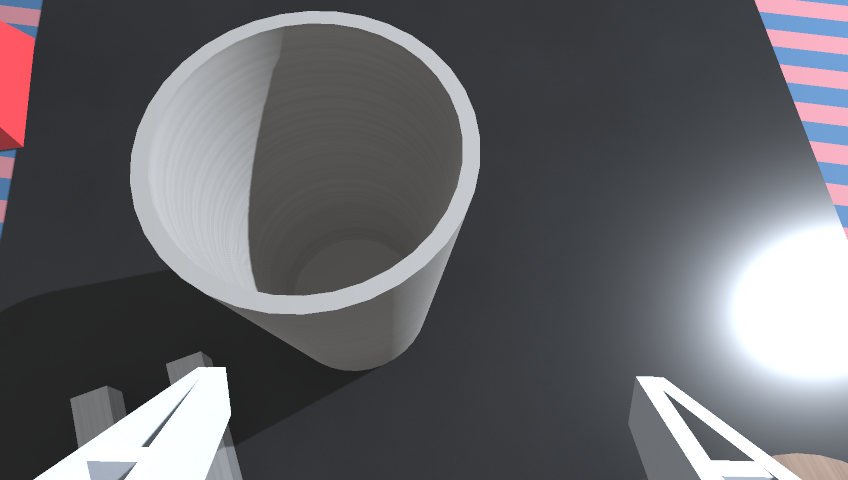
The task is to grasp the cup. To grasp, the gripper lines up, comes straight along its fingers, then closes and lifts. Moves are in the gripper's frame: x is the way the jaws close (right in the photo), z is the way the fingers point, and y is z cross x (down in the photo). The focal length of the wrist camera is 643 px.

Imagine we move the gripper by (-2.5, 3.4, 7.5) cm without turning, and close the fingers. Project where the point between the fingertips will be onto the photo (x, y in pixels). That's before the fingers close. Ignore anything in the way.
(343, 336)

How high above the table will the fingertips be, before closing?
3.1 cm

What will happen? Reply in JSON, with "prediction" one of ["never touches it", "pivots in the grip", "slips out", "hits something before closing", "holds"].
{"prediction": "slips out"}

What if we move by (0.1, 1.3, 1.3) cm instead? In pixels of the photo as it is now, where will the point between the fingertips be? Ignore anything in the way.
(435, 415)

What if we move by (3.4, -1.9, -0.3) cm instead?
(677, 304)

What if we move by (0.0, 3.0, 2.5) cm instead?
(428, 443)

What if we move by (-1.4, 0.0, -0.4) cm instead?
(333, 410)

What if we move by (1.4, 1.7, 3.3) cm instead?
(495, 373)
